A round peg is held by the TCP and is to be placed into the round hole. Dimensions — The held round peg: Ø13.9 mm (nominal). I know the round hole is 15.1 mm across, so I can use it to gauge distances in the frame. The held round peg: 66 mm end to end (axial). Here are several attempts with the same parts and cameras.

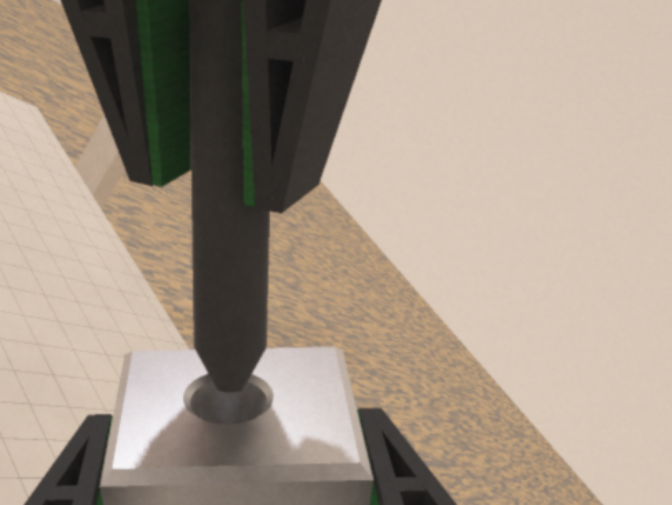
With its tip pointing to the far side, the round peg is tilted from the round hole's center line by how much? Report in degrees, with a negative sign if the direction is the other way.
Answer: -18.1
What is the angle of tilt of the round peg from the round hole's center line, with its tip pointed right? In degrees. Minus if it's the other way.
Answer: -1.9
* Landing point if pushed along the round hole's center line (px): (230, 395)

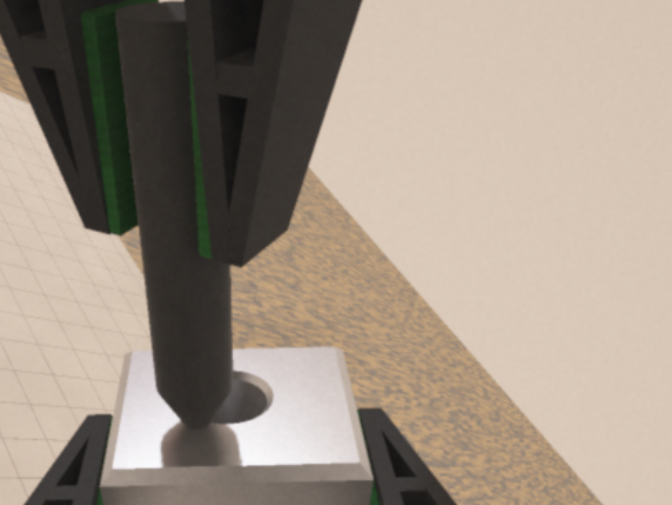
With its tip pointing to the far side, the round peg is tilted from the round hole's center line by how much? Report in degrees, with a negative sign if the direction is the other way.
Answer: 0.0
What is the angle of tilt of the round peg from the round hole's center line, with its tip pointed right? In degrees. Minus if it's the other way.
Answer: 0.0
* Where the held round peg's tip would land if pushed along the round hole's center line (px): (197, 421)

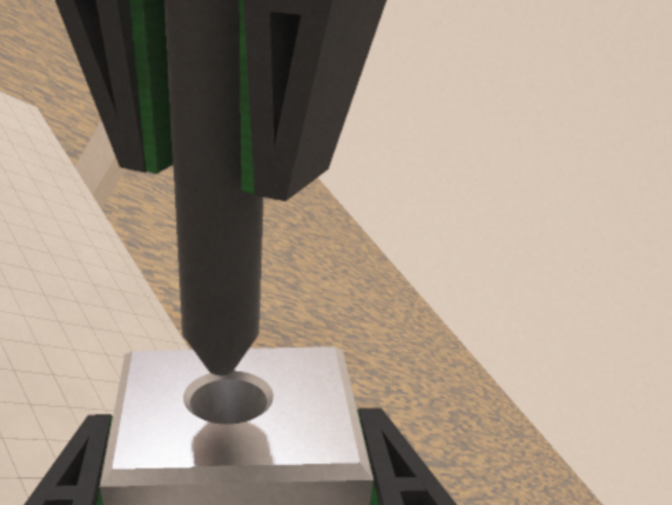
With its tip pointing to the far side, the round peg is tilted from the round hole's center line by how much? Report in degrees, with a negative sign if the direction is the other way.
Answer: 2.5
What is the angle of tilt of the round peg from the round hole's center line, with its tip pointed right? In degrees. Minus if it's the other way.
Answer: -1.3
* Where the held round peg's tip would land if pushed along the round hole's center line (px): (222, 401)

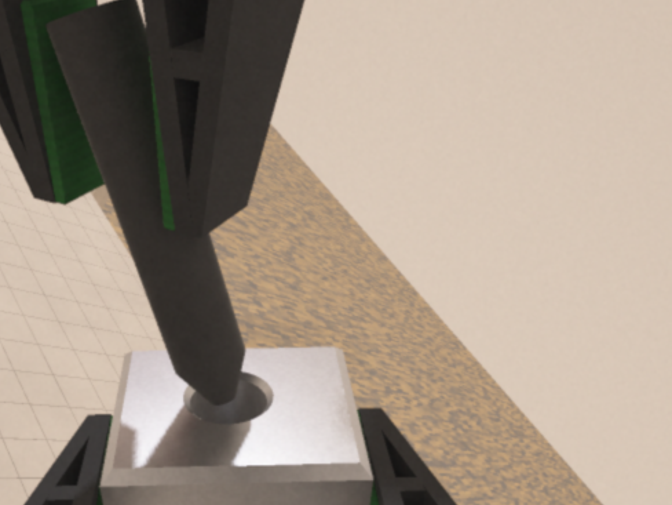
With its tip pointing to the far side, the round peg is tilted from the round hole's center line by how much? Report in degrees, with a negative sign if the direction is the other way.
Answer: -9.5
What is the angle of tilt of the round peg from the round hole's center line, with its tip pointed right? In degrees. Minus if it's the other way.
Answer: 15.2
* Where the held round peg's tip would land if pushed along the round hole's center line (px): (223, 402)

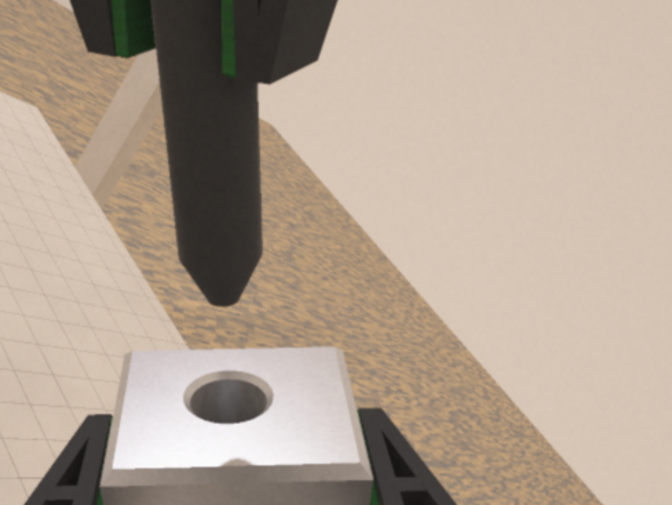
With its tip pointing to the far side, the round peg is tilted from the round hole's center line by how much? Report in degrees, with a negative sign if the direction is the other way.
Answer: -1.2
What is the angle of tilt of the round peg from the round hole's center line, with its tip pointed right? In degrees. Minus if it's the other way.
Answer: 1.9
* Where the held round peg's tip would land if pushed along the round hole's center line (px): (227, 407)

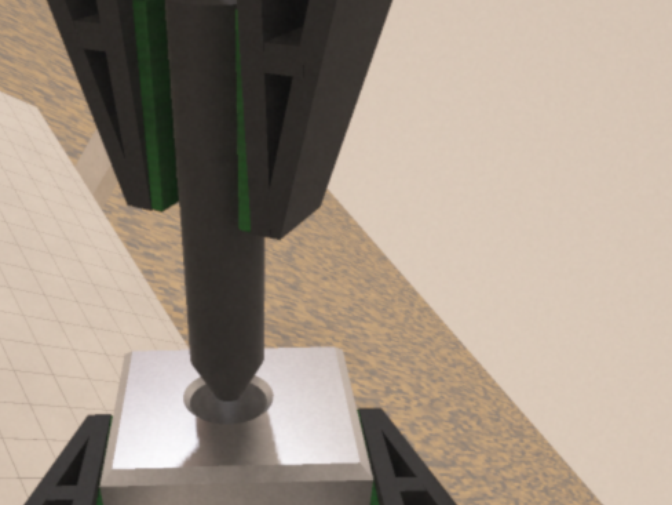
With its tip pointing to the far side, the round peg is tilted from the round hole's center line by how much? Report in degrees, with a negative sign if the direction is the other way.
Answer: 0.0
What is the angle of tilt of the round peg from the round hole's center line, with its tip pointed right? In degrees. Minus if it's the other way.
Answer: 0.0
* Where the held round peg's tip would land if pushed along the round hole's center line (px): (228, 396)

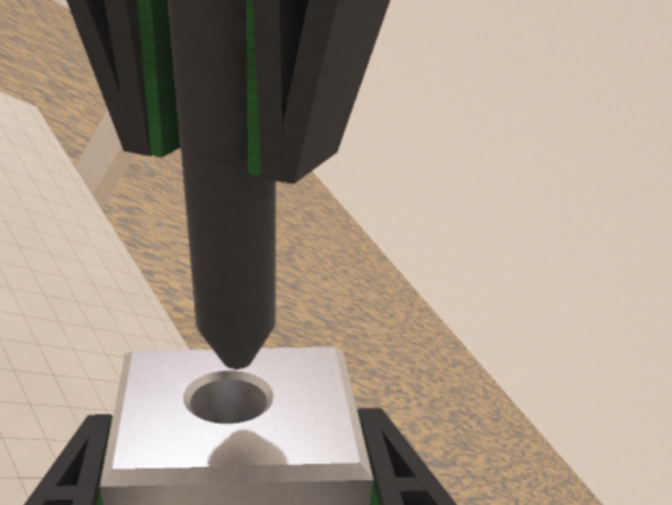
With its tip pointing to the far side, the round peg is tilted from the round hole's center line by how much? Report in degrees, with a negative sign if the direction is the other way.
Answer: 2.2
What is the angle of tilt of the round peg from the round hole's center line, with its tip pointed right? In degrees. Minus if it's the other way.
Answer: 1.1
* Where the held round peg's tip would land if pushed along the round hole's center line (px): (238, 410)
